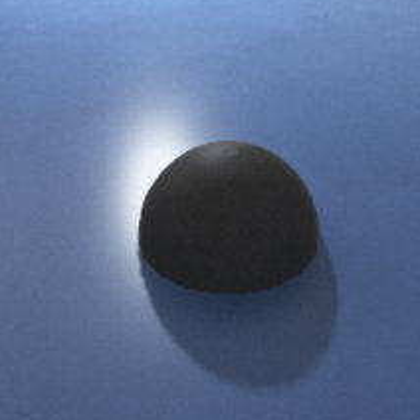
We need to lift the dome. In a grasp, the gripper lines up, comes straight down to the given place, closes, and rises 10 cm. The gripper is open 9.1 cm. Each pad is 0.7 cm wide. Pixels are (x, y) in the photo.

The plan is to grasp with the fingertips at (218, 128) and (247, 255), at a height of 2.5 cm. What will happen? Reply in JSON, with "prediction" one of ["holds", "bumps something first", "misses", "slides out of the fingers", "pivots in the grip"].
{"prediction": "slides out of the fingers"}
